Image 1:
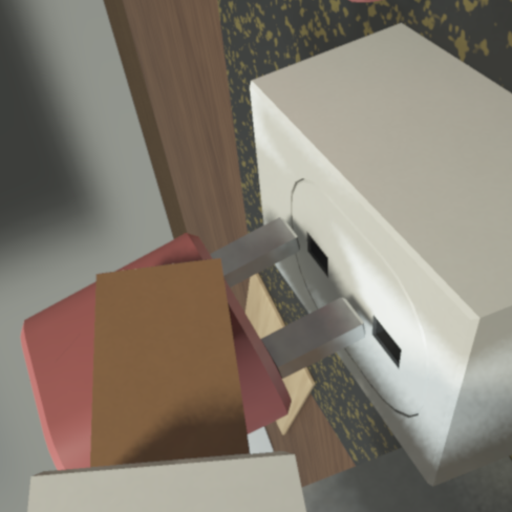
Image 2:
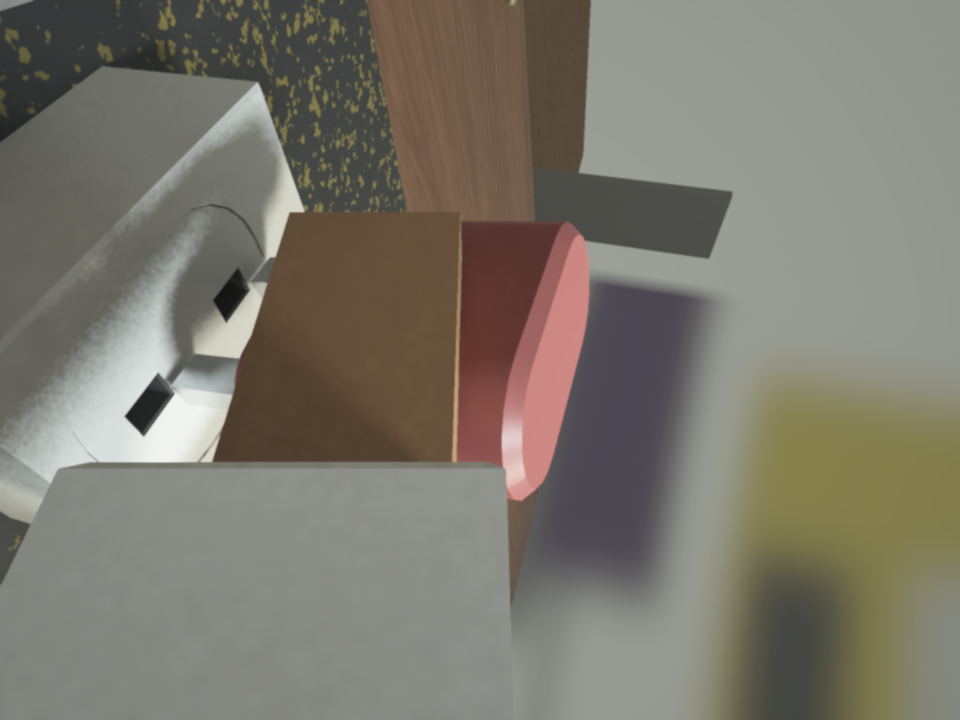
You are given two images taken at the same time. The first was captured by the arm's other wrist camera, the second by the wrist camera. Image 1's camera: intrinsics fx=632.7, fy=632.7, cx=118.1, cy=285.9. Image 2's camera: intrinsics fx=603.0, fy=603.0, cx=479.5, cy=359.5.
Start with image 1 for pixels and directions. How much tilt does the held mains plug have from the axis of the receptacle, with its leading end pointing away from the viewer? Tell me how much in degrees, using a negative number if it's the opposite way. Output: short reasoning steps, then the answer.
If it were straight, the held mains plug would be seen about 72° from end-on
It's seen about 79° from end-on
Its rear end leans 79 - 72 = 7° away from the viewer, so its leading end points toward the viewer
So: -7

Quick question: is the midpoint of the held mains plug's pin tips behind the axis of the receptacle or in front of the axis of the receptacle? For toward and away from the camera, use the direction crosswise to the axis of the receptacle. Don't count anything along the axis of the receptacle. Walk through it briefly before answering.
Image 1: leading end at [321, 271], receptacle at [349, 294]
Image 2: leading end at [228, 324], receptacle at [194, 346]
Let g be the gap along the axis, d the offset away from image 1's camera, and s the offset downward in image 1
s ≈ -5.4 mm
In image 1 it looks 2.6 mm out along the axis: 0.94 g + 0.33 d + 0.01 s = 2.6
In image 2 it looks -4.4 mm across the axis (down is positive): -0.93 d + 0.36 s = -4.4
Solving: g = 1.9 mm, d = 2.6 mm
So: Behind

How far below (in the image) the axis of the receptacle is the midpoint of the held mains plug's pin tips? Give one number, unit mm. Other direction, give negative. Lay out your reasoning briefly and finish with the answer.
Leading end at [321, 271], receptacle at [349, 294]
Gap along the axis ≈ 1.9 mm
Pushed straight in, it lands at [331, 267]
Its miss has a component of 31.8 px toward the top of the picture
Scale that way ≈ 5.84 px/mm
Offset = 31.8 / 5.84 = 5.4 mm
So: -5.4

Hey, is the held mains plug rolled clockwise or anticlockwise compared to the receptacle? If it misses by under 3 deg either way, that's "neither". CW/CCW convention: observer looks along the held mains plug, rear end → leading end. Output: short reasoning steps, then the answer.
Across its leading end, its midline runs from [284, 222] to [366, 329]
Matched to the receptacle, that would run from [284, 223] to [366, 328]
So it's rolled about 1° clockwise
So: neither

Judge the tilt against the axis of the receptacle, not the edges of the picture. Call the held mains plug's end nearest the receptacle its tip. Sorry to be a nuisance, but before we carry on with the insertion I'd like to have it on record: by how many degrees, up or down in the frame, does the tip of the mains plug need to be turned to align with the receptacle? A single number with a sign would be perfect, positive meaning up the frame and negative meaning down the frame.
-6°

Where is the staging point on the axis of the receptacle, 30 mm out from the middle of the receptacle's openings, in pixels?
[185, 359]

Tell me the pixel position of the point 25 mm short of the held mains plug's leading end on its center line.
[194, 337]

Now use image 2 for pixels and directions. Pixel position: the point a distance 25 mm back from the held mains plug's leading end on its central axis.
[365, 336]

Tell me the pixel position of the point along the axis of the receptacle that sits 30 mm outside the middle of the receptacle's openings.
[376, 385]

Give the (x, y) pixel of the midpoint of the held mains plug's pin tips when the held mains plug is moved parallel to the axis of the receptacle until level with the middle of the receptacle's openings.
[218, 322]
